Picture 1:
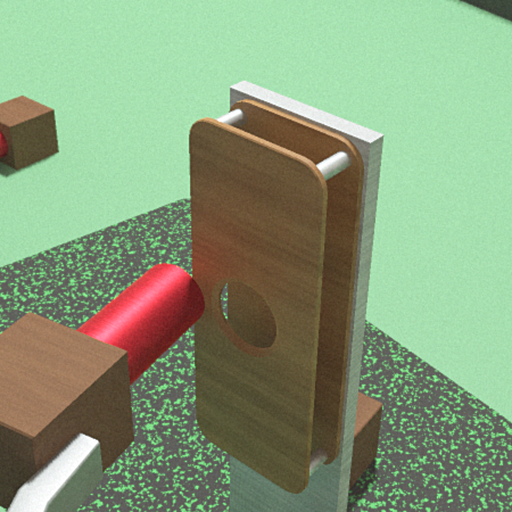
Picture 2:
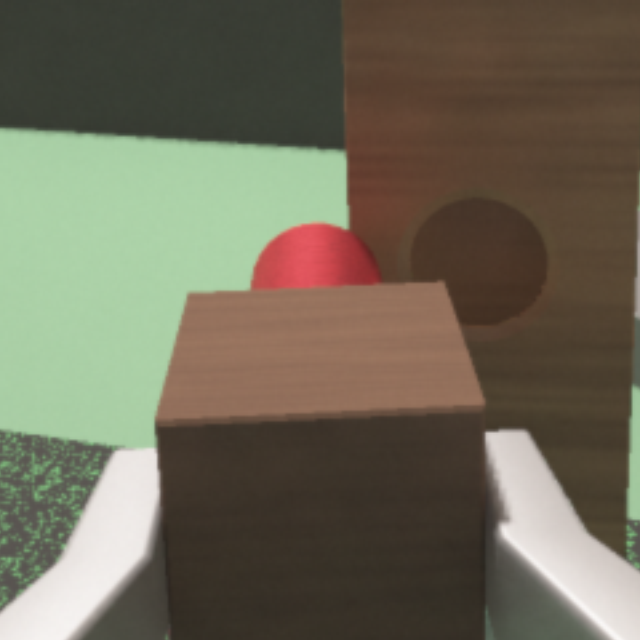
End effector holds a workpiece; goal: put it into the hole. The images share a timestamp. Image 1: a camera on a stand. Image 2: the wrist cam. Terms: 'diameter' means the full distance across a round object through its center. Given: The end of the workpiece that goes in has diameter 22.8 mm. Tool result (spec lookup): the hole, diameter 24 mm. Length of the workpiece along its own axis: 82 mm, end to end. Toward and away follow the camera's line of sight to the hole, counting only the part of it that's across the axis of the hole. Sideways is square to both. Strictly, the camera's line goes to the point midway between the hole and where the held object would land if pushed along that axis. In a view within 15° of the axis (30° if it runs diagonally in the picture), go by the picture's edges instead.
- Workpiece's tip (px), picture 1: (175, 293)
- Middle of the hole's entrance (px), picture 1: (244, 317)
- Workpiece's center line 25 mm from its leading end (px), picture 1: (127, 336)
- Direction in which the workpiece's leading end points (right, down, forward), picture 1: [0.43, -0.45, 0.78]
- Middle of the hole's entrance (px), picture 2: (478, 266)
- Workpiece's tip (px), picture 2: (316, 285)
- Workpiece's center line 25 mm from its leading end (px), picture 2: (318, 342)
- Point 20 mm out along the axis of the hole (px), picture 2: (474, 309)
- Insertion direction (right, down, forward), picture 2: [0.12, -0.25, 0.96]
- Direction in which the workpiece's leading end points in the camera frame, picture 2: [-0.06, -0.25, 0.97]
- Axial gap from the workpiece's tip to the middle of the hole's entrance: 2.2 mm
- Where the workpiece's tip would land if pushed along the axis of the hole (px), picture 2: (318, 280)
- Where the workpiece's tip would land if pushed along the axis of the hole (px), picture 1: (180, 290)
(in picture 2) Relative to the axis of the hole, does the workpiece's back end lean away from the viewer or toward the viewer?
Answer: Toward
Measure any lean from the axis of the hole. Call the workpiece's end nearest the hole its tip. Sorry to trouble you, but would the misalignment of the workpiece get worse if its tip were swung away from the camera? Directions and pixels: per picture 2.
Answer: Yes
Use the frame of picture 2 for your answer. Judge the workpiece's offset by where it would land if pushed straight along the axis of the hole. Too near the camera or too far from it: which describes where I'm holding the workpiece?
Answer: Too far from it.
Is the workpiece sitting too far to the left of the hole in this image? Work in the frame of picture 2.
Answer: Yes
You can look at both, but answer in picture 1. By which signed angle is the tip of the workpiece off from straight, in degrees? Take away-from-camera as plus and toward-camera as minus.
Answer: +7°
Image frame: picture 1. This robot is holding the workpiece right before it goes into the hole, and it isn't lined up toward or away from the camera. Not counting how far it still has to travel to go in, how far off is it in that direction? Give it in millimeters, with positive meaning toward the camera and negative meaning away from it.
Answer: -21.1 mm
